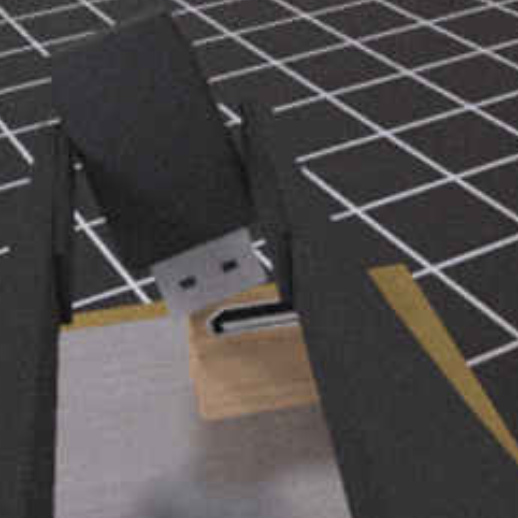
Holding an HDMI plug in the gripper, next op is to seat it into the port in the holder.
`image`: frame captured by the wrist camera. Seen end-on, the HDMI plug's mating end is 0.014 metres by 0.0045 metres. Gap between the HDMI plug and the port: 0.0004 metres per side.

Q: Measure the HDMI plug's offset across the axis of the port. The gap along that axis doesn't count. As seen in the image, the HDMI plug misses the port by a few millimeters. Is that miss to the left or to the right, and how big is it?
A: To the left, 5.8 mm
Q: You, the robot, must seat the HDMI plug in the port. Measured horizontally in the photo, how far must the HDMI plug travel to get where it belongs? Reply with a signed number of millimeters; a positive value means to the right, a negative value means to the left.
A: +5.8 mm
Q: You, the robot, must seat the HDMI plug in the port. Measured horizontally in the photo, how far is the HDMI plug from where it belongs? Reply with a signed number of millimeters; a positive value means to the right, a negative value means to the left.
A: -5.8 mm
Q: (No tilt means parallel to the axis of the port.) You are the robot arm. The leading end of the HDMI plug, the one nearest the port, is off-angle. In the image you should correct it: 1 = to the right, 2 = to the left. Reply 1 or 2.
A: 2
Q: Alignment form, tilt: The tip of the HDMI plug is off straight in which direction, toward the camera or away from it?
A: The tip is off straight by 11° toward the camera.
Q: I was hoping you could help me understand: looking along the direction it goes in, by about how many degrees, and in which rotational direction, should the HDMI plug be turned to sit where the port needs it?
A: 5° counterclockwise
